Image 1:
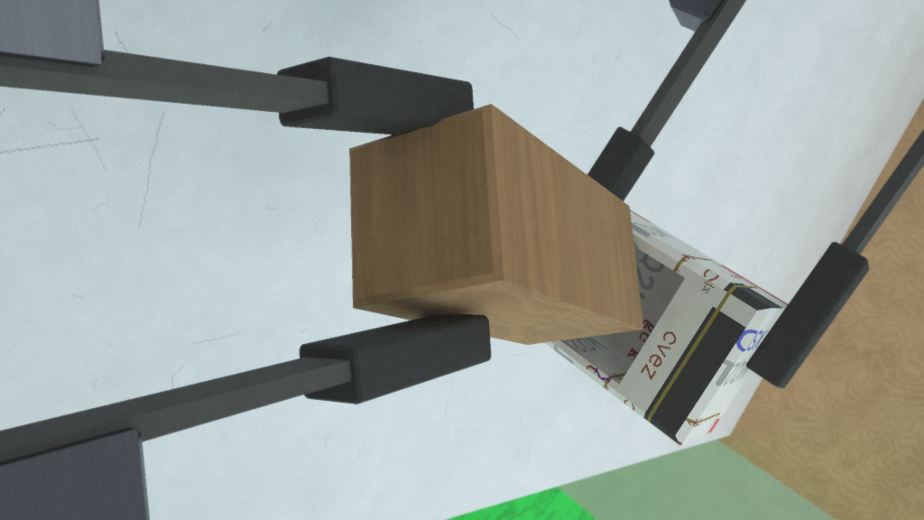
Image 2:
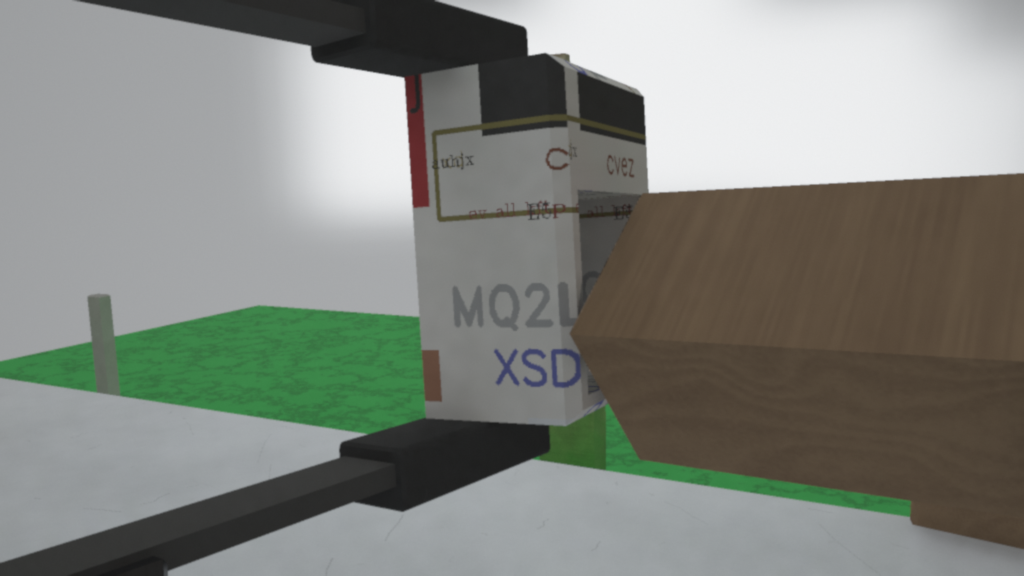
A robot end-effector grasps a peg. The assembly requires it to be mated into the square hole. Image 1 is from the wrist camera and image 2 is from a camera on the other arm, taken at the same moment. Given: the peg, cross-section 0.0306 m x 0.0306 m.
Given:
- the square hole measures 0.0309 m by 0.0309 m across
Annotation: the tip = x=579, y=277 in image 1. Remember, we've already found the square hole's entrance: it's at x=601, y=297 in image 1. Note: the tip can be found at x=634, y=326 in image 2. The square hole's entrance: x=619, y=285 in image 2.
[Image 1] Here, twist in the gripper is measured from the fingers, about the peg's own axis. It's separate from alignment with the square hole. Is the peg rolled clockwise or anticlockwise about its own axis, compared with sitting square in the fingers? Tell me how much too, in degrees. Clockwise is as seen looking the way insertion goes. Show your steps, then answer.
Across its tip, its midline runs from x=574, y=224 to x=584, y=333
Square in the fingers, that would run from x=581, y=223 to x=577, y=333
So it's rolled about 8° anticlockwise
Answer: 8 degrees anticlockwise
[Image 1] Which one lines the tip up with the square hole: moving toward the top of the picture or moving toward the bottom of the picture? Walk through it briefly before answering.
Tip at x=579, y=277, square hole at x=601, y=297
Gap along the axis ≈ 2.9 mm
Pushed straight in, it lands at x=584, y=278
Its miss has a component of 19.0 px toward the top of the picture
Scale that way ≈ 3.95 px/mm
Offset = 19.0 / 3.95 = 4.8 mm
Answer: Down
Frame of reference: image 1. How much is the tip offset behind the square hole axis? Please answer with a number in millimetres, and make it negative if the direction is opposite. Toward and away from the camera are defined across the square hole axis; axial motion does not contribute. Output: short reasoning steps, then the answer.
Image 1: tip at x=579, y=277, square hole at x=601, y=297
Image 2: tip at x=634, y=326, square hole at x=619, y=285
Let g be the gap along the axis, d the offset away from image 1's camera, and s the offset downward in image 1
s ≈ -4.8 mm
In image 1 it looks 5.5 mm out along the axis: 0.4 g + 0.91 d + 0.03 s = 5.5
In image 2 it looks 2.2 mm out along the axis: 0.93 g + 0.19 d + 0.3 s = 2.2
Solving: g = 2.9 mm, d = 4.9 mm
Answer: 4.9
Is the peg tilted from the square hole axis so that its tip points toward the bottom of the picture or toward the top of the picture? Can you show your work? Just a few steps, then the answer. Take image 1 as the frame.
Tip at x=579, y=277
50 mm back along its center line: x=481, y=235
If it were straight, that would be at x=469, y=269
The difference has a component of 35.0 px toward the top of the picture
At about 5.06 px/mm, that's 35.0 / 5.06 = 6.9 mm
Its rear end leans asin(6.9 / 50) = 8° that way, so its tip points toward the bottom of the picture
Answer: Down
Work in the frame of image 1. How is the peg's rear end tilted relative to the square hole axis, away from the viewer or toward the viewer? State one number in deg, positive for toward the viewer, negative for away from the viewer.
2
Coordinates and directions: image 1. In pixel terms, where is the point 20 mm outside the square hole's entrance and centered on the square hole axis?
x=565, y=297
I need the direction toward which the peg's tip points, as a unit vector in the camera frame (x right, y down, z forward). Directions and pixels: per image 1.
[0.51, 0.18, 0.84]
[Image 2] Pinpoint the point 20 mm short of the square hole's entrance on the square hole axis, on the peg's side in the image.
x=741, y=282
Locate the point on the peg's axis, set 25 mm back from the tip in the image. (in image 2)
x=787, y=334
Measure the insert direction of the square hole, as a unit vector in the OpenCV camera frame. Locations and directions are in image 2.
[-0.88, 0.02, 0.47]
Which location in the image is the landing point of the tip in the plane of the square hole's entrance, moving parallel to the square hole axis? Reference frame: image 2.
x=617, y=326
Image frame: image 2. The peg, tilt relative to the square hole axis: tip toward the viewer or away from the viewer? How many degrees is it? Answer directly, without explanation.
8 degrees away
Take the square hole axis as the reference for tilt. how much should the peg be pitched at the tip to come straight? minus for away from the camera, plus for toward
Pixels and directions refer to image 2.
+8°
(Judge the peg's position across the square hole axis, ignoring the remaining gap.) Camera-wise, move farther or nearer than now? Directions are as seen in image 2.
Farther
